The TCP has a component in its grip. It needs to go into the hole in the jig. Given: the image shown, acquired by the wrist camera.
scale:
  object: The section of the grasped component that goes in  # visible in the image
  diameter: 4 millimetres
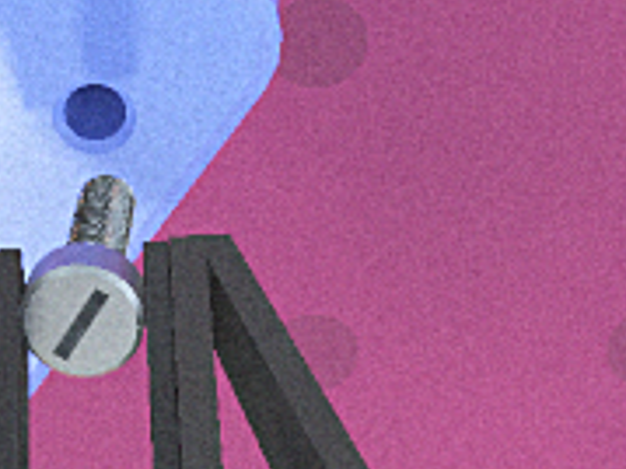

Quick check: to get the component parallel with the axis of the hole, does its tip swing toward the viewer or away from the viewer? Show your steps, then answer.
If it were straight, the component would be seen about 28° from end-on
It's seen about 24° from end-on
Its back end leans 28 - 24 = 4° toward the viewer, so its tip points away from the viewer
Final answer: toward
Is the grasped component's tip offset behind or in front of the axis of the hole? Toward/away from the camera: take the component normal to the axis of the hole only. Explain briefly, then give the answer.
Tip at (107, 200), hole at (94, 116)
Gap along the axis ≈ 6.8 mm
Pushed straight in, it lands at (109, 153)
Its miss has a component of 36.0 px away from the viewer
Scale that way ≈ 12.85 px/mm
Offset = 36.0 / 12.85 = 2.8 mm
Final answer: behind
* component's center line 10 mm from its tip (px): (93, 263)
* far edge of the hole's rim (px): (92, 145)
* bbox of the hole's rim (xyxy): [63, 88, 126, 145]
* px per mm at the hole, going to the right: 14.4
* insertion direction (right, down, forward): [0.02, -0.53, 0.85]
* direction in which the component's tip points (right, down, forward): [0.07, -0.45, 0.89]
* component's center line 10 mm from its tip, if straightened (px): (102, 275)
